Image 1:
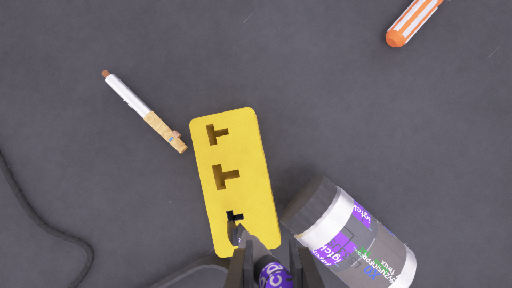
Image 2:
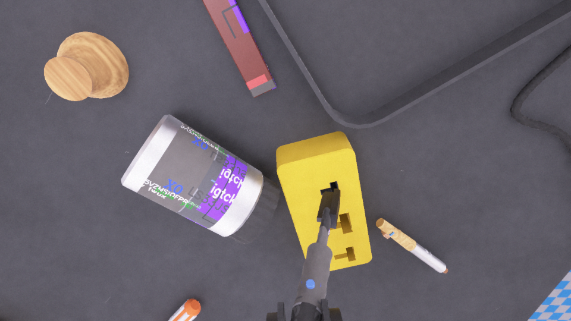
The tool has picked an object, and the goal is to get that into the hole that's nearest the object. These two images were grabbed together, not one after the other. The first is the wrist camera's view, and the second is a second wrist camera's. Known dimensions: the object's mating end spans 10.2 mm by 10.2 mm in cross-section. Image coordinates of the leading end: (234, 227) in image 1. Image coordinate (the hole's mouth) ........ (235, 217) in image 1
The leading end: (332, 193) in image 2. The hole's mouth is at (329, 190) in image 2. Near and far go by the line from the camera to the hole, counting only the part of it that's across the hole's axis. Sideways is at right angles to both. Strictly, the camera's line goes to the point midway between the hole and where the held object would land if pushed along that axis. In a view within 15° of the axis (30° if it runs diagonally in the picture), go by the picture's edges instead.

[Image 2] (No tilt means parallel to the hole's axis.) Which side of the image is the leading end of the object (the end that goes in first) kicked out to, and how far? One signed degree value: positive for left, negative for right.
-18°

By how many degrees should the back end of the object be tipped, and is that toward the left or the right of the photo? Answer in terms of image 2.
18°, toward the right.

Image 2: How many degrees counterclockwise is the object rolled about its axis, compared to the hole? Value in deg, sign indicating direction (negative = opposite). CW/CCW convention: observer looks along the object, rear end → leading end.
-10

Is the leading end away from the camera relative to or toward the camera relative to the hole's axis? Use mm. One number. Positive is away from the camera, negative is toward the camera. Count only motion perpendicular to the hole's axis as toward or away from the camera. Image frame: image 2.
-3.9

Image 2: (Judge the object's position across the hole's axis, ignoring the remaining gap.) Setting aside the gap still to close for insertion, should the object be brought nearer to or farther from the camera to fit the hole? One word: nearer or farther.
farther
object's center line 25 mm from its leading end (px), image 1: (242, 237)
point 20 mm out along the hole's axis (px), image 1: (231, 226)
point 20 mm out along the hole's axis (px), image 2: (335, 211)
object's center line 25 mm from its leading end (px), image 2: (325, 223)
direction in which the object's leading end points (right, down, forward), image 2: [0.26, -0.55, 0.79]
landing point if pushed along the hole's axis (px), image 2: (329, 185)
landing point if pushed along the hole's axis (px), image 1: (235, 223)
